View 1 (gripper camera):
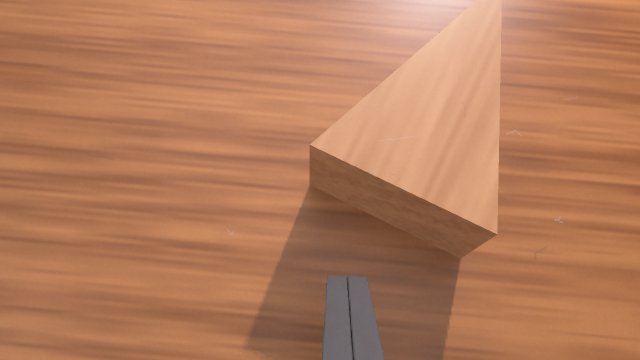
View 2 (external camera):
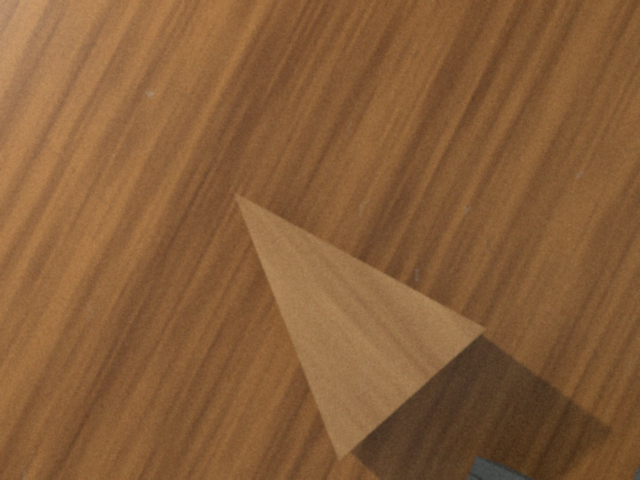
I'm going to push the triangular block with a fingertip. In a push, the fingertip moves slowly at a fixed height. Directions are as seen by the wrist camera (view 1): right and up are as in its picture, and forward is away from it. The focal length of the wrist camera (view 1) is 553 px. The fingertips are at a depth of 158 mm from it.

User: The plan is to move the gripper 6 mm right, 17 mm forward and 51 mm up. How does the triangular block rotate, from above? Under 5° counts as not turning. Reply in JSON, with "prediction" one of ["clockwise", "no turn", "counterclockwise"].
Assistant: {"prediction": "clockwise"}

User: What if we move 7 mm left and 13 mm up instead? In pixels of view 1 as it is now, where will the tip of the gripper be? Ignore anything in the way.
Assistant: (322, 249)

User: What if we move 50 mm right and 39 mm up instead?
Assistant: (522, 157)

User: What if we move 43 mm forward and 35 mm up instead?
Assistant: (340, 174)

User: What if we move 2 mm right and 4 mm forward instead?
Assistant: (353, 291)

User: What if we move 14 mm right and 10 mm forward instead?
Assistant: (390, 287)
